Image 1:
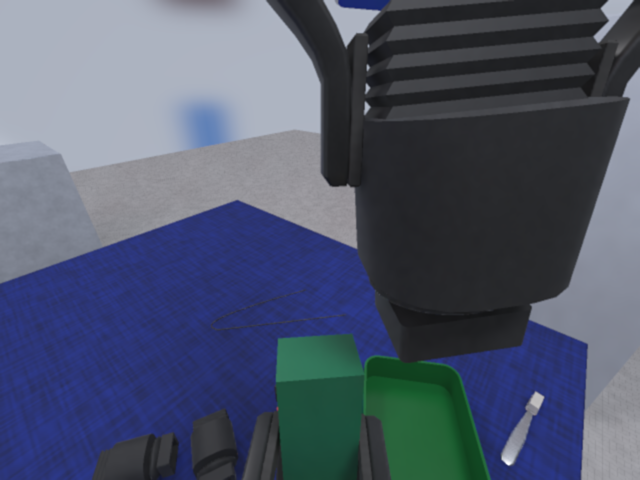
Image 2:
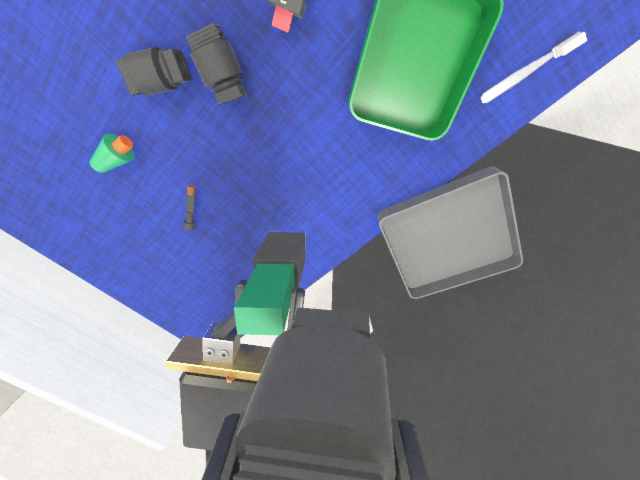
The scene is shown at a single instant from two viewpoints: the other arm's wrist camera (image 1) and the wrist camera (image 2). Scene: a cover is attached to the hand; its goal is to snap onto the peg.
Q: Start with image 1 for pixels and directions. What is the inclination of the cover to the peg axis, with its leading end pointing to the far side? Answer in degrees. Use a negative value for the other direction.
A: 4
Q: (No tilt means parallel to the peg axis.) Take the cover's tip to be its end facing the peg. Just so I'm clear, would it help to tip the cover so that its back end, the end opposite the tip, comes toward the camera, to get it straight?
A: No
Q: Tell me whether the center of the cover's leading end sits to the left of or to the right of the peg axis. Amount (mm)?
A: Right, 30.4 mm
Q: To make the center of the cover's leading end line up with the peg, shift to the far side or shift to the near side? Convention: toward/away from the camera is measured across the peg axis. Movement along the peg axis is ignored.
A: Near side
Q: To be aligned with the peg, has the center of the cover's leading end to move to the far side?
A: No
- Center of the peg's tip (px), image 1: (318, 355)
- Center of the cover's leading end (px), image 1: (440, 321)
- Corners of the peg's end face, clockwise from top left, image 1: (278, 338), (352, 333), (364, 374), (275, 382)
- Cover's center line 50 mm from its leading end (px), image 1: (462, 119)
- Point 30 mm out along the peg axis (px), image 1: (317, 250)
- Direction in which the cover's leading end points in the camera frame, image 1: [0.09, 0.90, 0.42]
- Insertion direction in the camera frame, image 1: [0.00, 0.93, 0.37]
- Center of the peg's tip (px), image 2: (258, 321)
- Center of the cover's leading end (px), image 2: (332, 332)
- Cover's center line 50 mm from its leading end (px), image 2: (313, 464)
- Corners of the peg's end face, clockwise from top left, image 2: (233, 307), (281, 308), (283, 335), (237, 334)
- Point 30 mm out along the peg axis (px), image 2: (238, 375)
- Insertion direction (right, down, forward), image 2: [0.04, -0.37, 0.93]
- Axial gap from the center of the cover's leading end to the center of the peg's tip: 7.2 mm
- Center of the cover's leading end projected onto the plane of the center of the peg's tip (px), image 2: (332, 321)
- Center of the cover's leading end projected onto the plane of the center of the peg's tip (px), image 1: (436, 343)
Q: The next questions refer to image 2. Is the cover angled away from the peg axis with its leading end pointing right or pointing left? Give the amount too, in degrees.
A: Right, 5°
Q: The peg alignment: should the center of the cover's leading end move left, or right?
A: Left
